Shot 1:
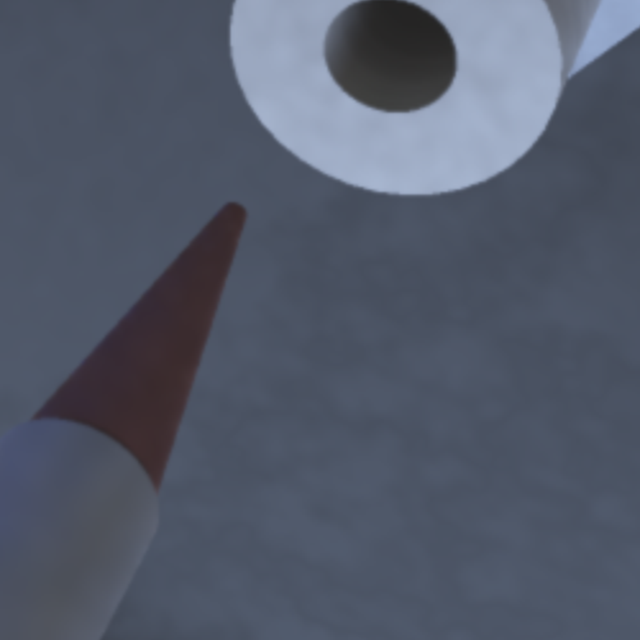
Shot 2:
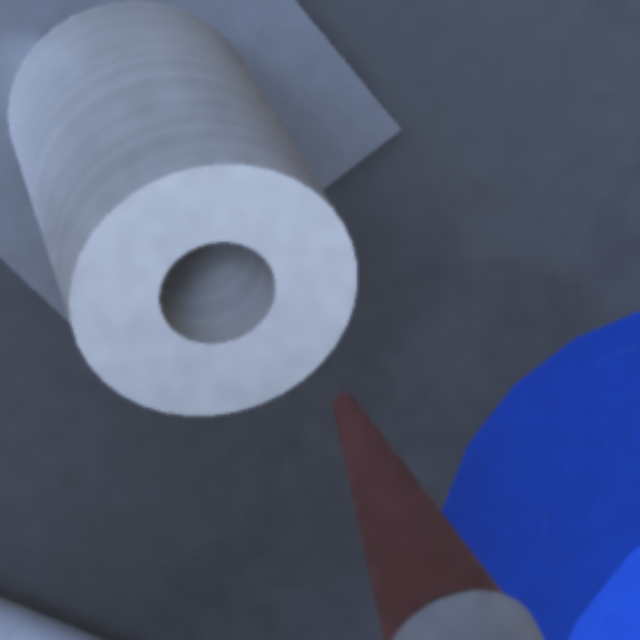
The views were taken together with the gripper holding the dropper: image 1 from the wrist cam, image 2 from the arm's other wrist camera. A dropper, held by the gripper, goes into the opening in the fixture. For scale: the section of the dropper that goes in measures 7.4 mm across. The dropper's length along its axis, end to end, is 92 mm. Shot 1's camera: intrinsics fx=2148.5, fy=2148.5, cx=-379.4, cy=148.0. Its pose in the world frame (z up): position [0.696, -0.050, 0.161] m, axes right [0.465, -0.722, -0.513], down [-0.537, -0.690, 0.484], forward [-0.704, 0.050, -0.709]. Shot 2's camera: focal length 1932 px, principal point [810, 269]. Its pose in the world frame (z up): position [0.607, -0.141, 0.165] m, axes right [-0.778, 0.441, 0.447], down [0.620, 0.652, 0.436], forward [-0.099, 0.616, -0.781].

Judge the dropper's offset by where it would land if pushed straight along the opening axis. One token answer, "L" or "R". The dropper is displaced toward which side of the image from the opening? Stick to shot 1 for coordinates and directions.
L
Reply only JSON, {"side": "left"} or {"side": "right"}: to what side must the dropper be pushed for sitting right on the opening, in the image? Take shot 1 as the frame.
{"side": "right"}
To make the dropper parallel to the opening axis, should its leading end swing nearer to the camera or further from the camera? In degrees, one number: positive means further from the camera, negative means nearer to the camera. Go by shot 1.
-1.3
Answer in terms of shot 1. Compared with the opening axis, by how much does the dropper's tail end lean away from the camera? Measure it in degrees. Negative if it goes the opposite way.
-1.3
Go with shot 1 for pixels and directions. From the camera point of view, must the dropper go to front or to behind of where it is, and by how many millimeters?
To front, 3 mm
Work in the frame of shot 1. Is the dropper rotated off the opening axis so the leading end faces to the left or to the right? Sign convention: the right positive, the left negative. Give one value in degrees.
-0.8
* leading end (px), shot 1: [234, 213]
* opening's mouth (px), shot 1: [389, 55]
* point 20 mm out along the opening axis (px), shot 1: [295, 219]
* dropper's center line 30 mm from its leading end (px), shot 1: [50, 529]
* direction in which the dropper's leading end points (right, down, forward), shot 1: [0.50, -0.47, 0.73]
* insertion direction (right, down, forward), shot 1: [0.51, -0.48, 0.71]
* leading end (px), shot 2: [343, 402]
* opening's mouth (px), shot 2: [218, 293]
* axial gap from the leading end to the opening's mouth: 18 mm
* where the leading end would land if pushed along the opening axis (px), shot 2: [278, 278]
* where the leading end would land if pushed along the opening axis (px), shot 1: [323, 67]
